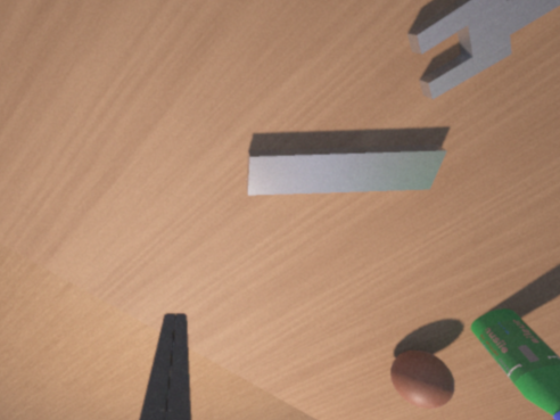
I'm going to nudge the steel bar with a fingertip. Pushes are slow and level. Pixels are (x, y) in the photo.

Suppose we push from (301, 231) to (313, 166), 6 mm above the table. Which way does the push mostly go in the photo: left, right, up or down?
up

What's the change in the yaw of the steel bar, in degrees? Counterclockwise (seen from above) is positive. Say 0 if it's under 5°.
-19
